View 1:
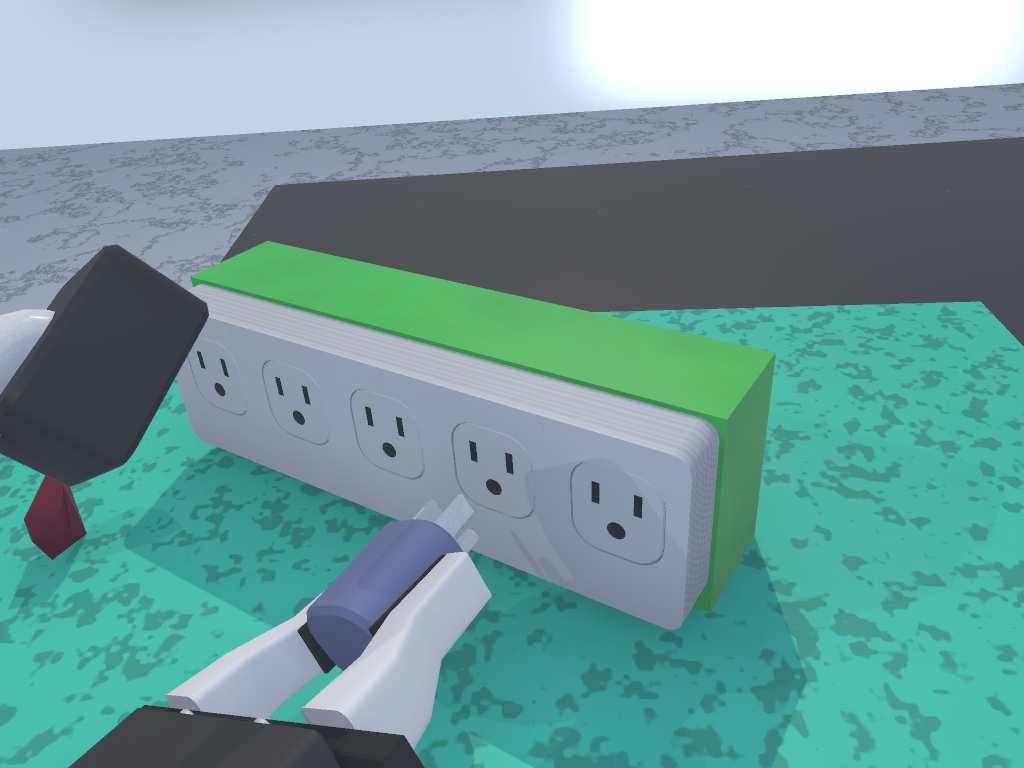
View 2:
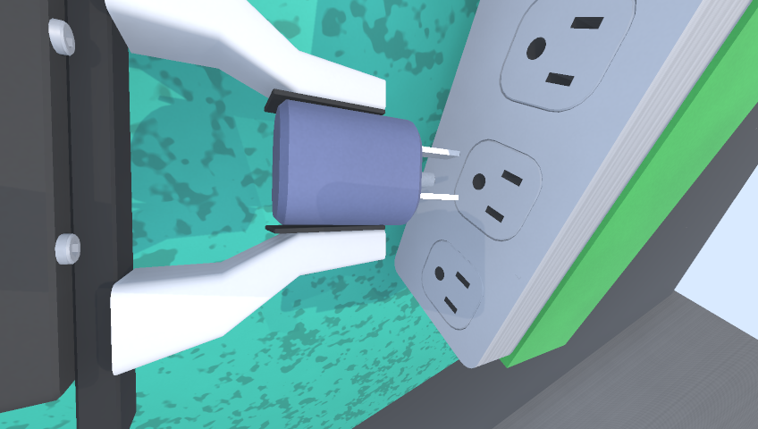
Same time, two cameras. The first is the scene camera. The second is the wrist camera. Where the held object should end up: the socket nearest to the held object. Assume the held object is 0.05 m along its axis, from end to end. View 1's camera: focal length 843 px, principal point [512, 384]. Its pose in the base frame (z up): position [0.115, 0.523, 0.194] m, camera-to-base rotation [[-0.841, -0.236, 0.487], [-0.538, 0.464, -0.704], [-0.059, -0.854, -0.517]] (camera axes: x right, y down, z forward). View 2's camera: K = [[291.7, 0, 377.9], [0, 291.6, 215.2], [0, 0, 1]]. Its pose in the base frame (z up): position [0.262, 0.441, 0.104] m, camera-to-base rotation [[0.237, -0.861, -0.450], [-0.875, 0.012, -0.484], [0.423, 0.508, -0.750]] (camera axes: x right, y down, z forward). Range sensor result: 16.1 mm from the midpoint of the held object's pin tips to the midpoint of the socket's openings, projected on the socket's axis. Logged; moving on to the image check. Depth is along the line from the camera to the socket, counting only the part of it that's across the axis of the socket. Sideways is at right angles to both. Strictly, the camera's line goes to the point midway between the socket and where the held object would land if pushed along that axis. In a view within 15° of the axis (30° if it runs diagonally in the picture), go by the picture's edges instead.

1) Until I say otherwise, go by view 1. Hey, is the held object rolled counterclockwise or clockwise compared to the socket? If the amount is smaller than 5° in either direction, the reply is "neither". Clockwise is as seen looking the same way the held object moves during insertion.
counterclockwise
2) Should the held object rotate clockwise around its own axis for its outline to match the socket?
yes
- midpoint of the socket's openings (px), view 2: [491, 189]
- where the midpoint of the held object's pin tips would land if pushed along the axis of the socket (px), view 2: [478, 180]
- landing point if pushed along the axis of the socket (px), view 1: [493, 487]
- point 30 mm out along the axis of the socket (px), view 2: [416, 185]
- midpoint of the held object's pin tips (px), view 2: [442, 178]
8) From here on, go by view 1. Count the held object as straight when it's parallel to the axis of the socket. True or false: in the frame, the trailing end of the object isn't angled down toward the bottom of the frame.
False
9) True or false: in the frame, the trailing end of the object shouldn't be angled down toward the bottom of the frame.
True
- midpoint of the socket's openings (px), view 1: [492, 471]
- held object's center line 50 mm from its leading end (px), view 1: [351, 650]
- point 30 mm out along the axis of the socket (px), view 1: [431, 530]
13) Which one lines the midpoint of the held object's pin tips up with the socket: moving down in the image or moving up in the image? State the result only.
up
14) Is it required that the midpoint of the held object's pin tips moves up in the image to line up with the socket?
yes
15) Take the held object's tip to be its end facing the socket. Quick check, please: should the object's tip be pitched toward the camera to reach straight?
No
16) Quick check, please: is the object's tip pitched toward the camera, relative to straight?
Yes
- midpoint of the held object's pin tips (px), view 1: [462, 518]
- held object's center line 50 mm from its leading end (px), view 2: [275, 164]
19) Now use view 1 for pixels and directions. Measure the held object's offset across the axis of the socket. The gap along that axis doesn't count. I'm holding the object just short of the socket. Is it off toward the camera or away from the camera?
It's off away from the camera.
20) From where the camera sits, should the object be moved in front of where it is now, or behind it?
in front
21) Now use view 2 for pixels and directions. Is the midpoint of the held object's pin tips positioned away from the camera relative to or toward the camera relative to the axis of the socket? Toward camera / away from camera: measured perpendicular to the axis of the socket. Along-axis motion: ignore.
away
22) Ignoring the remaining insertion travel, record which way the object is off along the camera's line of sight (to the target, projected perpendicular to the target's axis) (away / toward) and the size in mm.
Away, 5.5 mm
